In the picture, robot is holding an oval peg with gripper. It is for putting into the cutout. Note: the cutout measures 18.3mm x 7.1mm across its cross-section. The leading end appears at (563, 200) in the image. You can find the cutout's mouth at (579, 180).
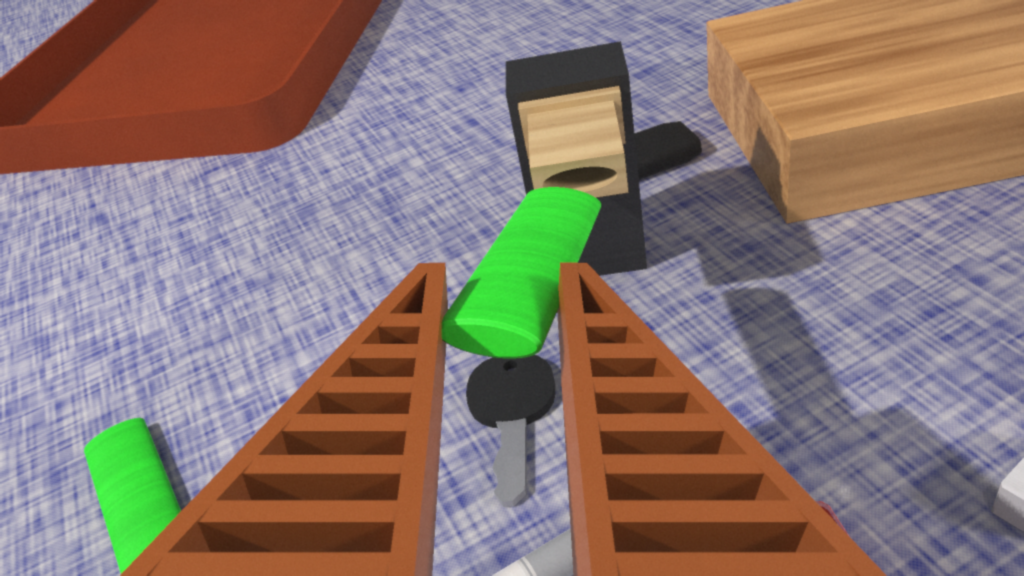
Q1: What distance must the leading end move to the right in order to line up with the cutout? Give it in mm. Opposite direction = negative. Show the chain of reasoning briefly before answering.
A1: Leading end at (563, 200), cutout at (579, 180)
Gap along the axis ≈ 7.0 mm
Pushed straight in, it lands at (562, 183)
Its miss has a component of 17.9 px to the left
Scale that way ≈ 4.16 px/mm
Offset = 17.9 / 4.16 = 4.3 mm
Answer: 4.3
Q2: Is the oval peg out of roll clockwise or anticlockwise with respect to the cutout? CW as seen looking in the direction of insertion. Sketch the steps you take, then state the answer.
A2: Across its leading end, its midline runs from (530, 196) to (597, 204)
Matched to the cutout, that would run from (530, 202) to (597, 198)
So it's rolled about 11° clockwise
Answer: Clockwise
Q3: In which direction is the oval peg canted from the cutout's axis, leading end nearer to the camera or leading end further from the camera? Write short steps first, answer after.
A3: Leading end at (563, 200)
50 mm back along its center line: (515, 288)
If it were straight, that would be at (578, 352)
The difference has a component of 57.8 px nearer to the camera
At about 3.91 px/mm, that's 57.8 / 3.91 = 14.8 mm
Its rear end leans asin(14.8 / 50) = 17° that way, so its leading end points further from the camera
Answer: Further
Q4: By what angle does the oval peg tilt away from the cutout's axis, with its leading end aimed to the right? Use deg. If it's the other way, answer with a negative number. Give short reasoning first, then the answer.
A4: Leading end at (563, 200)
50 mm back along its center line: (515, 288)
If it were straight, that would be at (578, 352)
The difference has a component of 53.5 px to the left
At about 5.36 px/mm, that's 53.5 / 5.36 = 10.0 mm
Its rear end leans asin(10.0 / 50) = 12° that way, so its leading end points to the right
Answer: 12
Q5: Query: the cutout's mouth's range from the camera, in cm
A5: 20.2 cm
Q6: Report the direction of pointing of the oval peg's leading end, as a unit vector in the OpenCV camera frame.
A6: [0.24, -0.42, 0.88]
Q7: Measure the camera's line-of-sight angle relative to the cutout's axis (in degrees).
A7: 34
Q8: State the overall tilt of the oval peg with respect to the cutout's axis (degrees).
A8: 21
